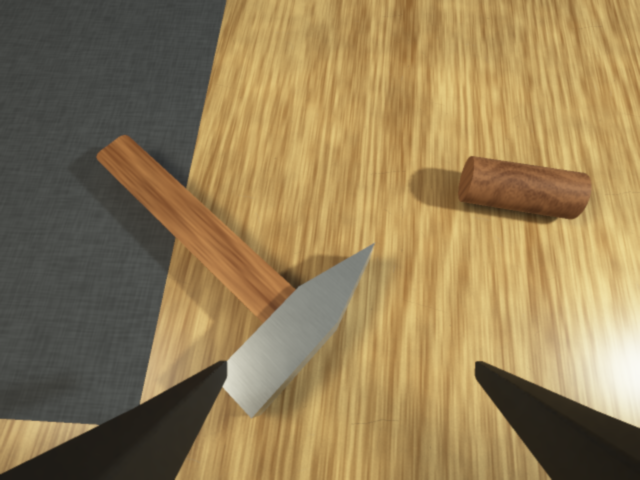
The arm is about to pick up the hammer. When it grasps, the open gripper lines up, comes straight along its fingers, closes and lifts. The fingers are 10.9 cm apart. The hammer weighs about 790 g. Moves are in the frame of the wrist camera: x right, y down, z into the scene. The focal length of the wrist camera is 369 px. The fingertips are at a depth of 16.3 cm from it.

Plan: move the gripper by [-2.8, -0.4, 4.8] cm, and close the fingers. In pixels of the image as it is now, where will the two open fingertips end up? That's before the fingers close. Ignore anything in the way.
[200, 332] and [390, 332]

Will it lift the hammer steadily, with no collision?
No.

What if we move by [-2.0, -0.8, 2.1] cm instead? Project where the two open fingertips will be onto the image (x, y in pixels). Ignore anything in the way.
[198, 336] and [416, 337]

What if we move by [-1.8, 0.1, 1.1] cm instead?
[195, 362] and [427, 363]

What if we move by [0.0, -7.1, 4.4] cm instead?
[246, 214] and [441, 213]
